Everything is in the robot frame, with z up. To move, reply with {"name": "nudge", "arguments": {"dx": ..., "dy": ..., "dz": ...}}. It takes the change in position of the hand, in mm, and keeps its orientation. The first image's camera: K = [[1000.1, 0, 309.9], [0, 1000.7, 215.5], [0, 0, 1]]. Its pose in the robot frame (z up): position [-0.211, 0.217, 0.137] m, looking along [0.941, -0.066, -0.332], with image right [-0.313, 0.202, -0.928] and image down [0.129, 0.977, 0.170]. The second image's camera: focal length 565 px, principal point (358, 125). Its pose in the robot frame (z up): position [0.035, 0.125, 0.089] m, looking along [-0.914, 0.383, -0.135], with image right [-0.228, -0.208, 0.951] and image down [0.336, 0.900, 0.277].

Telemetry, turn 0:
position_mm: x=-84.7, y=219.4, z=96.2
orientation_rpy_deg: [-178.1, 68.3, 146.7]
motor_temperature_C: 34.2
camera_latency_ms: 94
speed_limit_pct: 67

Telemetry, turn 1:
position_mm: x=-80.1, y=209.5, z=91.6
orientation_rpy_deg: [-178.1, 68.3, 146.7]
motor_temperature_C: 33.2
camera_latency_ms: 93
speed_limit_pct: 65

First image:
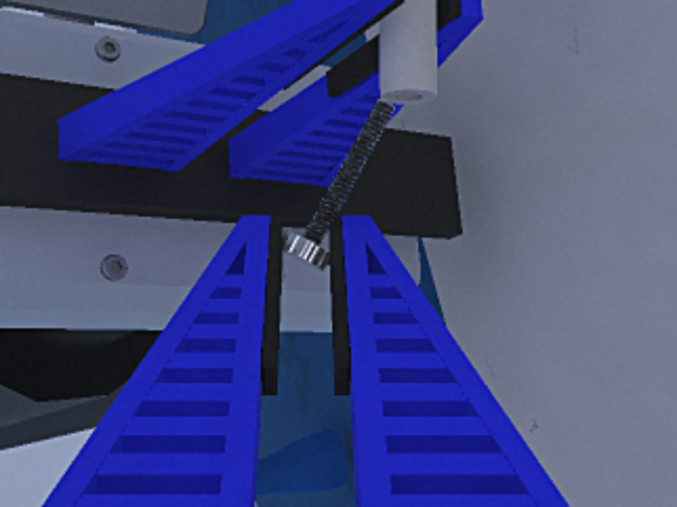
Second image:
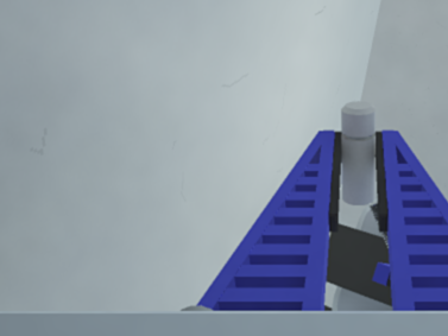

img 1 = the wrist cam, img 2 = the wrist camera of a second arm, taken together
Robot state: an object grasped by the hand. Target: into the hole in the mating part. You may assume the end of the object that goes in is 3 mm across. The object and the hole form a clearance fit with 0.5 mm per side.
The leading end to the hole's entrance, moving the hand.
{"name": "nudge", "arguments": {"dx": 0.8, "dy": -0.6, "dz": -3.9}}
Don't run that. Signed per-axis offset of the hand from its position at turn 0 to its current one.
x=4.6, y=-9.9, z=-4.6
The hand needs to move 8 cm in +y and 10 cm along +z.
{"name": "nudge", "arguments": {"dx": 0.0, "dy": 80.0, "dz": 100.0}}
